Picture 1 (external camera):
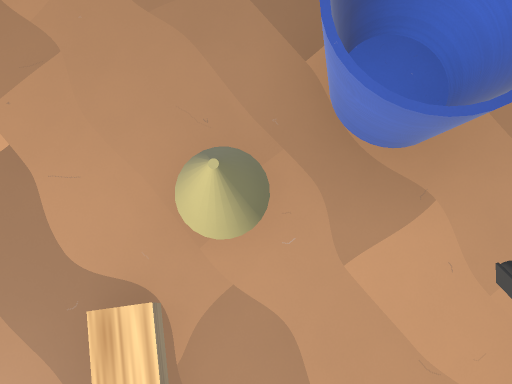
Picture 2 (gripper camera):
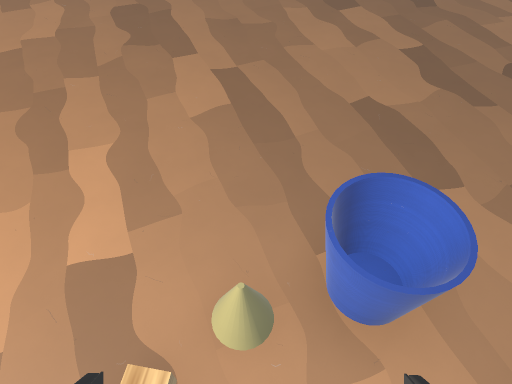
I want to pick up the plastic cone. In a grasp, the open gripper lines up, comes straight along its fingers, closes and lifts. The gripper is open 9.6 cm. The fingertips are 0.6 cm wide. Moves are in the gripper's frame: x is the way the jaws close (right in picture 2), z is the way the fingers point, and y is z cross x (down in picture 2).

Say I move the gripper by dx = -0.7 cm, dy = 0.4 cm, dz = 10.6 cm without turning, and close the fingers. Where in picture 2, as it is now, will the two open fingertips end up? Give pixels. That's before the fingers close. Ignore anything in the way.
[165, 297] and [320, 298]

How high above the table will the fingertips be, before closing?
2.6 cm

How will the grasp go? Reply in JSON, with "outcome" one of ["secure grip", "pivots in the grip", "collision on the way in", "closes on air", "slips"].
{"outcome": "secure grip"}
